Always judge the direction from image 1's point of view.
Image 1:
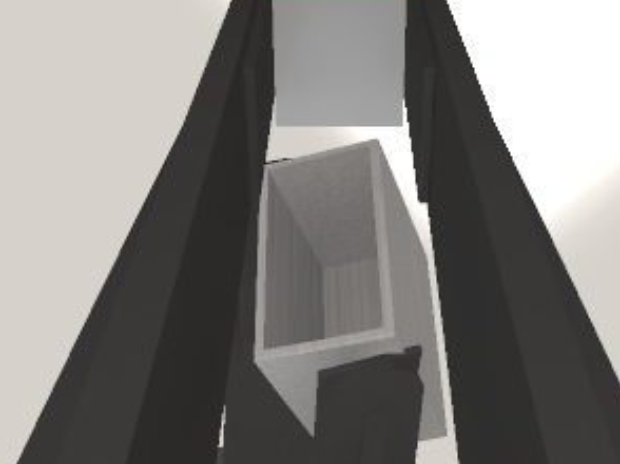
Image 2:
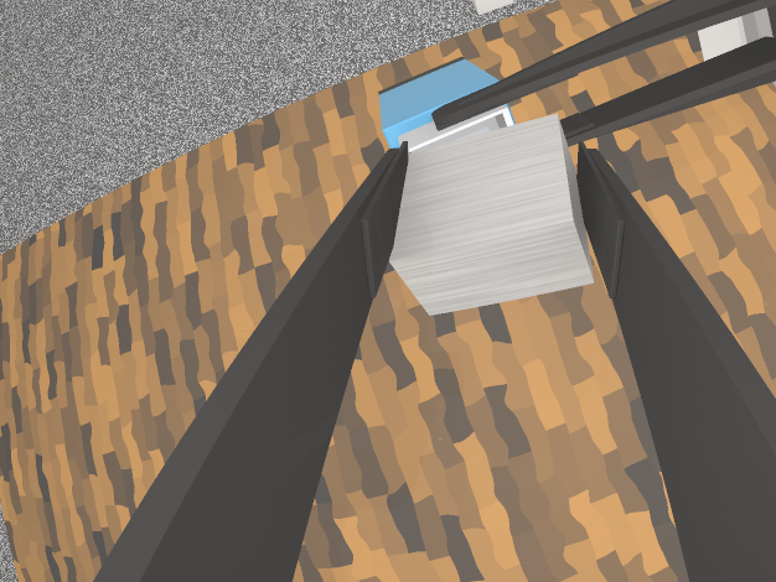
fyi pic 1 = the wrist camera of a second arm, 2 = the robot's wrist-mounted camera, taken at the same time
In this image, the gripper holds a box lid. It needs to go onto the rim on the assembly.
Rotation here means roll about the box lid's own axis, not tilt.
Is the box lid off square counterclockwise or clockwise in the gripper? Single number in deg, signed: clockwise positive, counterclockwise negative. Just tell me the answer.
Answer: 19

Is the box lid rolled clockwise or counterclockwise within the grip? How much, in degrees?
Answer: clockwise, 19°

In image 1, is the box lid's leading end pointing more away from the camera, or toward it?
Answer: toward
